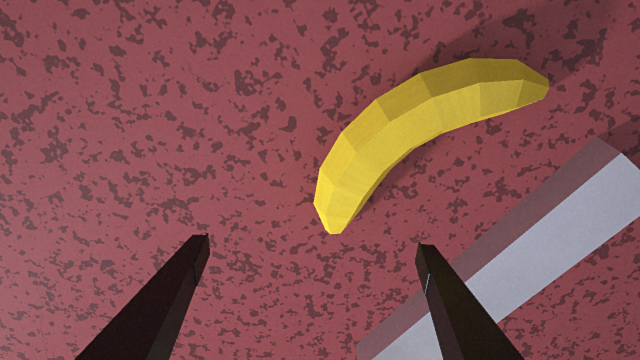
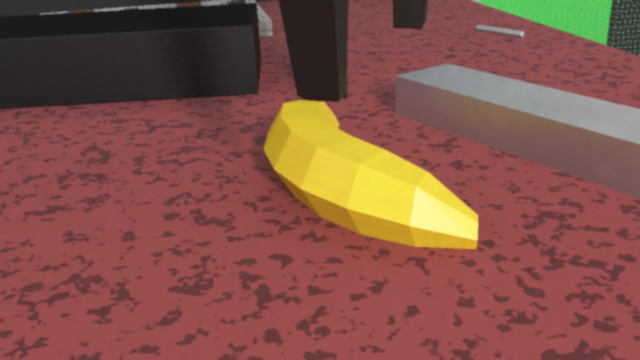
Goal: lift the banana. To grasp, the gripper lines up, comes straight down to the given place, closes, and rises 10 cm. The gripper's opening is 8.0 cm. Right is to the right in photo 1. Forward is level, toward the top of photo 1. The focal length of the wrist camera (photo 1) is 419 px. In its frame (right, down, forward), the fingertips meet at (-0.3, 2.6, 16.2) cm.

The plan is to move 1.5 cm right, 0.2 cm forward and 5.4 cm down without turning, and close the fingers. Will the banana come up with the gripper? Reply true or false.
true

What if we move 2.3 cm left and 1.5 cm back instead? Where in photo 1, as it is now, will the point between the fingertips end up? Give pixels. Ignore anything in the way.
(256, 277)

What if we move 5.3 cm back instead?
(314, 344)

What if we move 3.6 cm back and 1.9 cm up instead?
(312, 354)

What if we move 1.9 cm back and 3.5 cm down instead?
(315, 235)

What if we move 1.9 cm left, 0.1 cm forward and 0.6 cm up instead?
(262, 255)

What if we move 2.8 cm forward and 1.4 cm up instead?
(311, 204)

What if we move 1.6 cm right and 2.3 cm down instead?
(351, 215)

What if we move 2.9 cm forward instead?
(312, 181)
